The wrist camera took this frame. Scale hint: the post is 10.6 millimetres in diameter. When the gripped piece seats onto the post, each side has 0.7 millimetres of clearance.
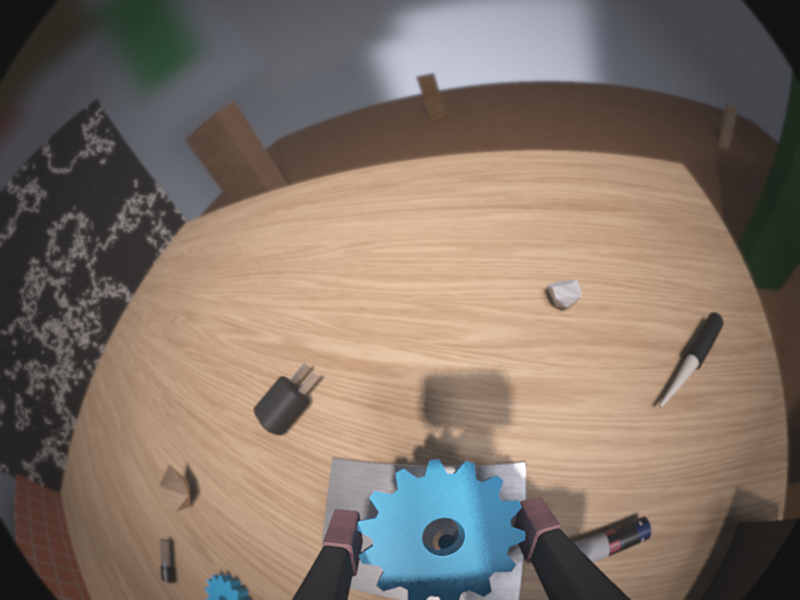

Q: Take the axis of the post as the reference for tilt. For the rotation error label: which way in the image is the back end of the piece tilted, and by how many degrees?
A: Right, 16.8°
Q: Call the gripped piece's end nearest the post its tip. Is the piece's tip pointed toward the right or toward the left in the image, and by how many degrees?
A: Toward the left, 16.8°
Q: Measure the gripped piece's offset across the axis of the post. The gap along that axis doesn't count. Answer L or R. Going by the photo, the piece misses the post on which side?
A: L
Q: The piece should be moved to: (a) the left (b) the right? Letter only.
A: b
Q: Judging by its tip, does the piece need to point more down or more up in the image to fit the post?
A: up
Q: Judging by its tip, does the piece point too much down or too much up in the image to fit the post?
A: down
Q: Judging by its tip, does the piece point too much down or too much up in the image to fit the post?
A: down
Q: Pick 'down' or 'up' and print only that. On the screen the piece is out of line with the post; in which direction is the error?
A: up
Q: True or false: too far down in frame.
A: False
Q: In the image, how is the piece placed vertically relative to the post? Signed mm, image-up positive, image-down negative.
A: +5.2 mm
